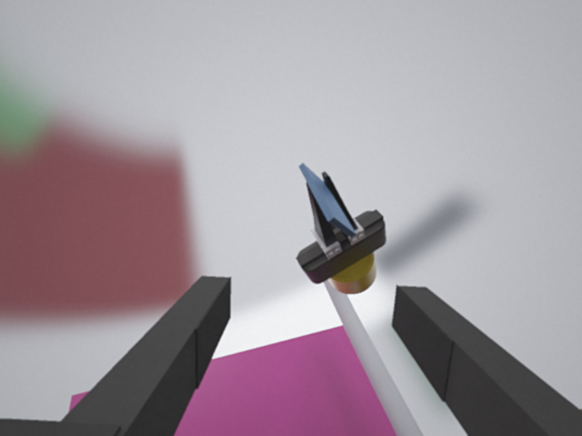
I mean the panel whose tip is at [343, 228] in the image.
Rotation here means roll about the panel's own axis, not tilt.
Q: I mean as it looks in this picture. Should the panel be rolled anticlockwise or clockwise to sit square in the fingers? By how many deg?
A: 19.9 degrees clockwise

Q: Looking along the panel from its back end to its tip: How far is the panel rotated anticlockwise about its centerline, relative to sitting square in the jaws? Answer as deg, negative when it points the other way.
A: -19.9

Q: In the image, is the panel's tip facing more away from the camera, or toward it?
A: Toward

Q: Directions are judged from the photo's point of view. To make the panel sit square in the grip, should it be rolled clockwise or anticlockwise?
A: Clockwise

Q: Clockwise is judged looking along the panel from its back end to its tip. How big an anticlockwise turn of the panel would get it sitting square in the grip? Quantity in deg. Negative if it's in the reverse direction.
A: 19.9
